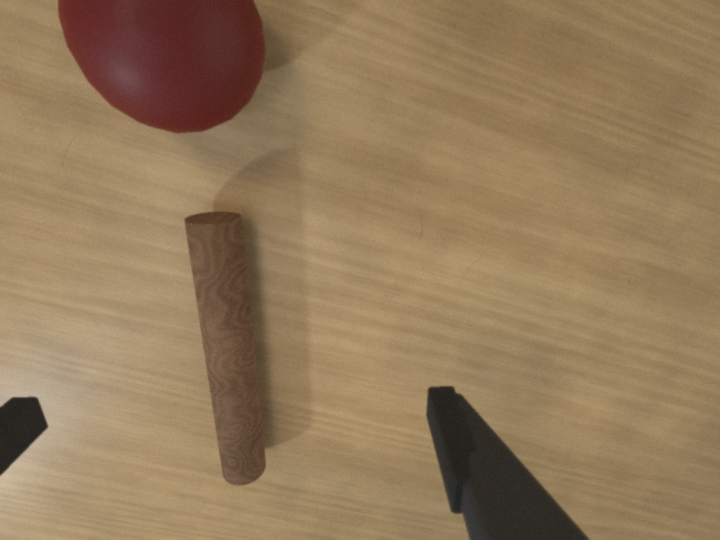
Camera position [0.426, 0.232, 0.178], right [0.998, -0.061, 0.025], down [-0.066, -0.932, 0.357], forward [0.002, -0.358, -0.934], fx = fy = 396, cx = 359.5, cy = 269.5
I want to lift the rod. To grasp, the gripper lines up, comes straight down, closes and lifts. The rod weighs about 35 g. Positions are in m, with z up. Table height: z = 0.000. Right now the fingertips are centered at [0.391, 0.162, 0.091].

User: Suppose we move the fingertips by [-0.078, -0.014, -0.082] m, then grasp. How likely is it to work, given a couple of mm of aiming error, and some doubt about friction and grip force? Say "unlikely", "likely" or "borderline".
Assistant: unlikely

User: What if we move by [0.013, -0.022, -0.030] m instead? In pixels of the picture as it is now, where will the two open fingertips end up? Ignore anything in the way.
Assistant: [165, 401] and [448, 394]
